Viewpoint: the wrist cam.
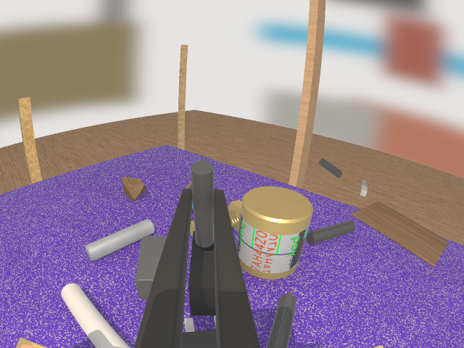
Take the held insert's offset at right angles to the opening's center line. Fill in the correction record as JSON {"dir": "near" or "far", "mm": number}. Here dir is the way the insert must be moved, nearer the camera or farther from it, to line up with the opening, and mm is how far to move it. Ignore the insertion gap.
{"dir": "far", "mm": 5.0}
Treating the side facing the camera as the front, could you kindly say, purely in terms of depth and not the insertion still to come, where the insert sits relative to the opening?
In front of it
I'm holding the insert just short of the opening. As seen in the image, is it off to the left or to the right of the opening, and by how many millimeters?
To the left, 2.3 mm
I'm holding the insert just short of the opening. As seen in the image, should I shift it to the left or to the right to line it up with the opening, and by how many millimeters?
To the right, 2.3 mm
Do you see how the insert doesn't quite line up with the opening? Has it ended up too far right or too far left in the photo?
It's ended up too far left.
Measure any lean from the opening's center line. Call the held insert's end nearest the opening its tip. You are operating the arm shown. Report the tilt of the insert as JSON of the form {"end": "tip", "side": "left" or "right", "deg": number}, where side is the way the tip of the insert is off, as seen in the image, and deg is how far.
{"end": "tip", "side": "right", "deg": 1.9}
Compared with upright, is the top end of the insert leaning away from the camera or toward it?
toward
